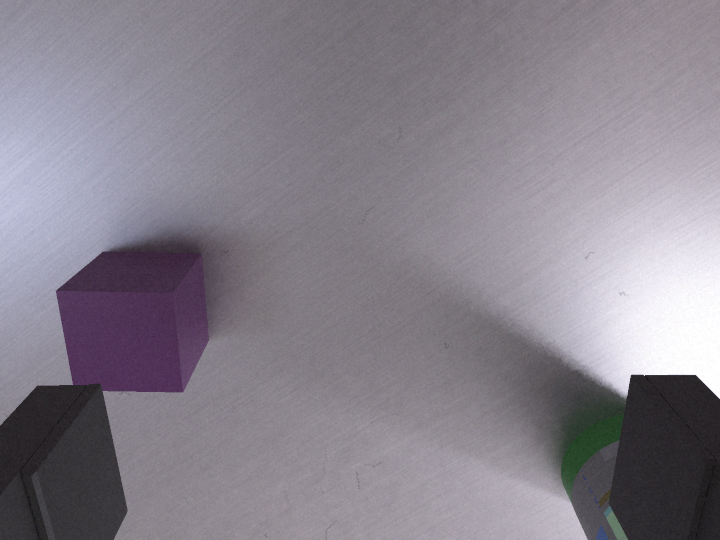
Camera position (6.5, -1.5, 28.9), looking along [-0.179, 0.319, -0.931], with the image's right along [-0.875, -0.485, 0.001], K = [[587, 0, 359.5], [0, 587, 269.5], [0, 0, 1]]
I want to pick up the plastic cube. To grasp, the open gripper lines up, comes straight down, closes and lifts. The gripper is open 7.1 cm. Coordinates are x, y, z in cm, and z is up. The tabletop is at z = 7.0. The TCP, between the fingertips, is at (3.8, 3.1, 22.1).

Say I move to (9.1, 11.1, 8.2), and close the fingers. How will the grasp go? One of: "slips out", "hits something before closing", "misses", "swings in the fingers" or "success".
success

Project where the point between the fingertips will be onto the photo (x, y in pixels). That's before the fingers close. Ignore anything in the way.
(143, 309)

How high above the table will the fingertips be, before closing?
1.2 cm

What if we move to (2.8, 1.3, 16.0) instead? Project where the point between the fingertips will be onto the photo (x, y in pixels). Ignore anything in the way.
(438, 234)

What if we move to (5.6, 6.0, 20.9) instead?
(190, 482)

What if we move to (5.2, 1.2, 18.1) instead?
(348, 210)

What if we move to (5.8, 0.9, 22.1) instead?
(307, 255)

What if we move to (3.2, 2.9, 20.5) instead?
(401, 388)
